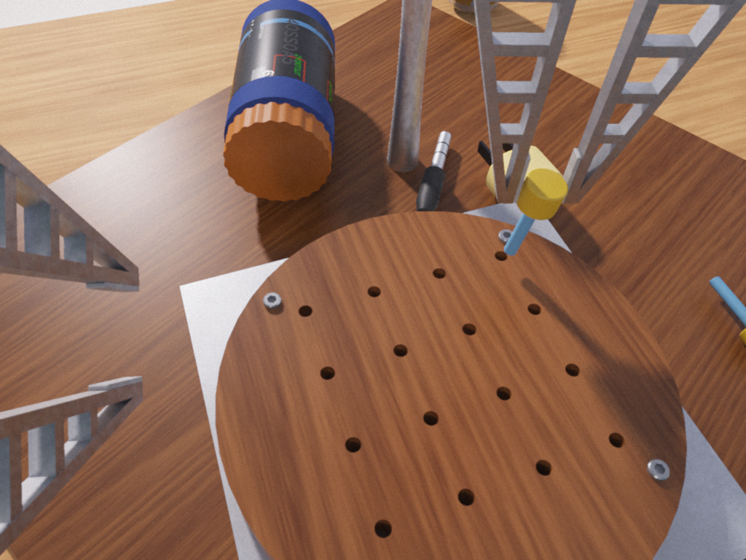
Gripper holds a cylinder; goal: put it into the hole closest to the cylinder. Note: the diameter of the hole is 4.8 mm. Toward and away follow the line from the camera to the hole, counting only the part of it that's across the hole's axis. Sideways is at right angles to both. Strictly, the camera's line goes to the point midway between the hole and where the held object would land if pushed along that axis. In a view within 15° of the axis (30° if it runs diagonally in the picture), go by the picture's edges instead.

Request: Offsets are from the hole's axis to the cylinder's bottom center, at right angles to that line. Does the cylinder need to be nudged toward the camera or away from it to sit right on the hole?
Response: Away from it
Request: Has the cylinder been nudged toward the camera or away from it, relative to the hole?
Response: Toward it
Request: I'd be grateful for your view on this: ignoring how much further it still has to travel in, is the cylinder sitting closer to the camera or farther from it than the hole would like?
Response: closer
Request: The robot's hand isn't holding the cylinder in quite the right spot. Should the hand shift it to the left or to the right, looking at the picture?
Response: It should shift it to the left.
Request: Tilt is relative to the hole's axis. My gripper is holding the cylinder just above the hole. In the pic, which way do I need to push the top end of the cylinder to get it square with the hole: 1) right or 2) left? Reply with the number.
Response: 2
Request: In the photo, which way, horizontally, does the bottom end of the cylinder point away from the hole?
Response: Left
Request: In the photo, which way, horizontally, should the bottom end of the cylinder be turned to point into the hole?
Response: Right
